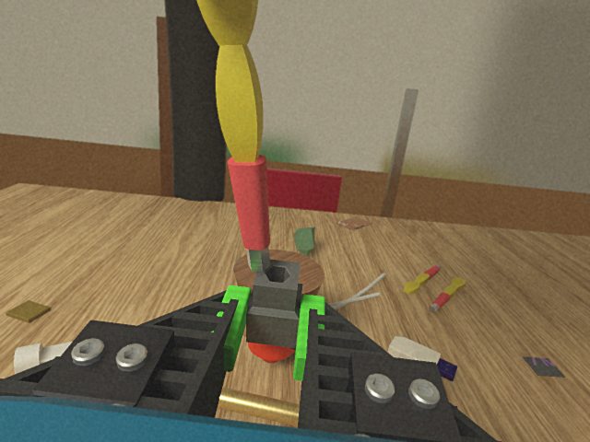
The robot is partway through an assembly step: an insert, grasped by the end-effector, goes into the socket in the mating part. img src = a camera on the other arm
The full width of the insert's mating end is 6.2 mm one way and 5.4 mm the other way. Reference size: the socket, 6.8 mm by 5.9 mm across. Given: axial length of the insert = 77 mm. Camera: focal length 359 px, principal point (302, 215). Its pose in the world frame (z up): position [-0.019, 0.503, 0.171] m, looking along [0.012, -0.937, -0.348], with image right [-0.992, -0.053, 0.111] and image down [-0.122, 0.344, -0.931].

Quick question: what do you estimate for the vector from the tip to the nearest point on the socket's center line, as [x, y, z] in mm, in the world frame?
[-5.3, 1.5, -0.4]

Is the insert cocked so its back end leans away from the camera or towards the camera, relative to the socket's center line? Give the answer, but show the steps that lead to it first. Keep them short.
If it were straight, the insert would be seen about 46° from end-on
It's seen about 53° from end-on
Its back end leans 53 - 46 = 7° away from the camera, so its tip points towards the camera
Answer: away

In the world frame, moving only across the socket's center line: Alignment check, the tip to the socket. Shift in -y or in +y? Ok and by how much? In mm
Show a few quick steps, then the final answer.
Move right ≈ 5.1 mm, along [-0.99, -0.11, 0.03]
Move away from the camera ≈ -2.1 mm, along [0.12, -0.96, 0.25]
y: 5.1 × -0.11 + -2.1 × -0.96 = 1.5 mm
Answer: +y, 1.5 mm

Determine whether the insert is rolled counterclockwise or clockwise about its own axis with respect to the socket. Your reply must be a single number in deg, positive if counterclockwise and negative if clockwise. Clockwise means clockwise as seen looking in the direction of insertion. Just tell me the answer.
-3

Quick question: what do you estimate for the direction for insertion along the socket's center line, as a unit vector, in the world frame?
[0.00, -0.25, -0.97]

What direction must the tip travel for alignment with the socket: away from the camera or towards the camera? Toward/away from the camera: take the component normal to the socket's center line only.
towards
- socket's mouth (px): (277, 273)
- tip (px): (259, 265)
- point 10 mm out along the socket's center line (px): (279, 245)
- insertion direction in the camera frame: [-0.09, 0.81, 0.58]

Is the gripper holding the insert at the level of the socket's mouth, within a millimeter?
yes
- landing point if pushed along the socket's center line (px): (259, 267)
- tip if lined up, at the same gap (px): (277, 272)
